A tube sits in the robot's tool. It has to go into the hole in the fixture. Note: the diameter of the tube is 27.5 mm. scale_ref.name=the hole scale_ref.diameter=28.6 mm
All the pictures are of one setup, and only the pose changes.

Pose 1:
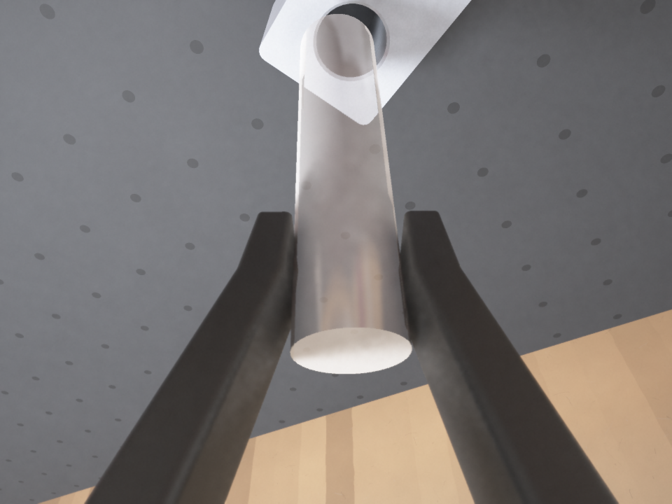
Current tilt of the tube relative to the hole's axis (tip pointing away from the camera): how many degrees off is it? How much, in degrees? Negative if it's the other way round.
-13
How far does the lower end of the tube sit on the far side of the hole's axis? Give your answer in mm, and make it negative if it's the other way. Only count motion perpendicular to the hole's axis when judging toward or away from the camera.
-3.4
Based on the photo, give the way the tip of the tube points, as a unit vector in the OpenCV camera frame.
[-0.02, -0.83, 0.56]
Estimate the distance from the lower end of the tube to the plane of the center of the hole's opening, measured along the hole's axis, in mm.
14.4

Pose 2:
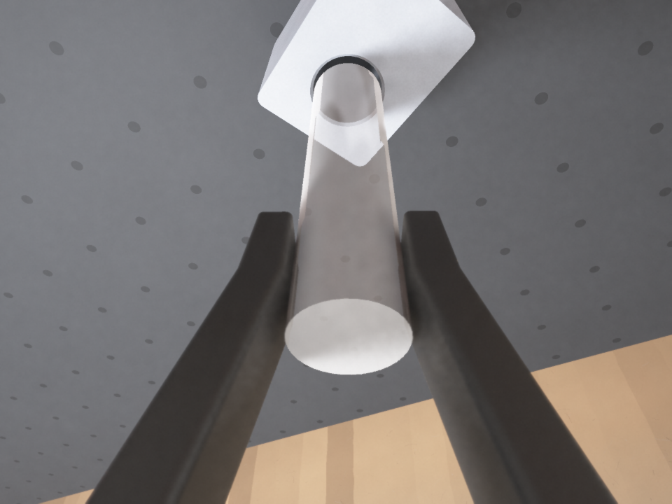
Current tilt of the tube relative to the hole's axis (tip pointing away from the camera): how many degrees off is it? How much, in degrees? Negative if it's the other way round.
0
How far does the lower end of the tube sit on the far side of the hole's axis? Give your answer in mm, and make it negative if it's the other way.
0.0
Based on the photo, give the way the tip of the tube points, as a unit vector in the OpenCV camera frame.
[0.02, -0.69, 0.73]
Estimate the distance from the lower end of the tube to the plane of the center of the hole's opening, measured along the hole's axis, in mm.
3.6

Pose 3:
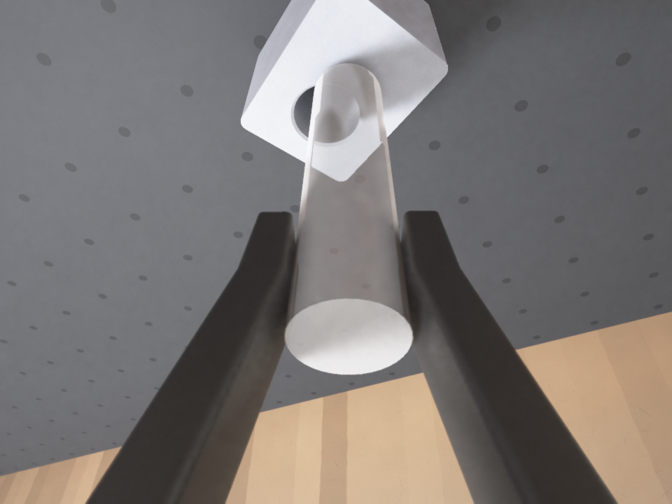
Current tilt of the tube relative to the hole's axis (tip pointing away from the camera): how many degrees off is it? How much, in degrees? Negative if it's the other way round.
+5
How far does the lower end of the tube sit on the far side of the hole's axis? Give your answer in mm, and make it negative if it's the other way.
-11.4
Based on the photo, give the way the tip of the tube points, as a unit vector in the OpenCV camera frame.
[0.02, -0.69, 0.73]
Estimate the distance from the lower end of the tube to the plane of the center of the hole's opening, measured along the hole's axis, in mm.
2.4

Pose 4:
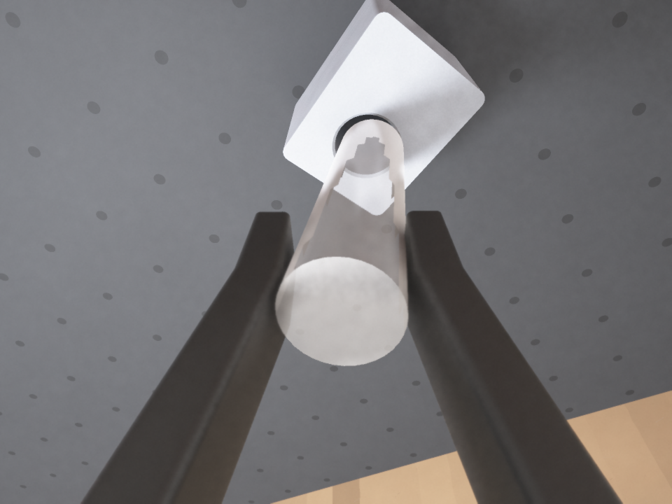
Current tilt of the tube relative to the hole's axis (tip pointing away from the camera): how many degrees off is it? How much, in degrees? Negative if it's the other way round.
+9
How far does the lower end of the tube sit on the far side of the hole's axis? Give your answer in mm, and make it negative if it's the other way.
-0.1
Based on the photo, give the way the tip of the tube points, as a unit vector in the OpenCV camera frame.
[0.12, -0.48, 0.87]
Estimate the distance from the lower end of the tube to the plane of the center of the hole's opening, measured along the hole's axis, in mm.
4.9

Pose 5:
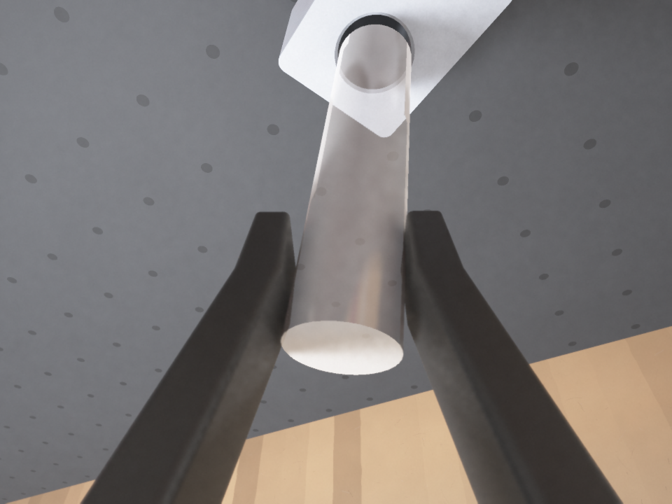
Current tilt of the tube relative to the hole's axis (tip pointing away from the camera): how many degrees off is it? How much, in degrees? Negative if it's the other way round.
-8
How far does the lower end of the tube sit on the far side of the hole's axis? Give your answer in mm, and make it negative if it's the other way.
-0.1
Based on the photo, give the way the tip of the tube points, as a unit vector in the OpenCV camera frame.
[0.11, -0.80, 0.59]
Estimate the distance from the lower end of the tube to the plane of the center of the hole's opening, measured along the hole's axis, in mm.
3.9

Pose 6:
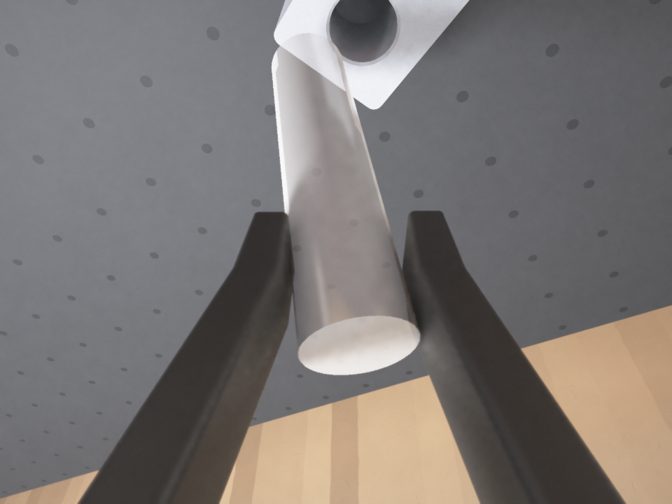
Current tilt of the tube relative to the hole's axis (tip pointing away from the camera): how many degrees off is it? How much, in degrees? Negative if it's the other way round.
-8
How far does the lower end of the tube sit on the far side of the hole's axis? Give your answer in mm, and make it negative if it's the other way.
+7.4
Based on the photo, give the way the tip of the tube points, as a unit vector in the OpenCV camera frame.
[-0.14, -0.77, 0.62]
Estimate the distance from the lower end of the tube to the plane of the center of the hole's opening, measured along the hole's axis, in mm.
25.0
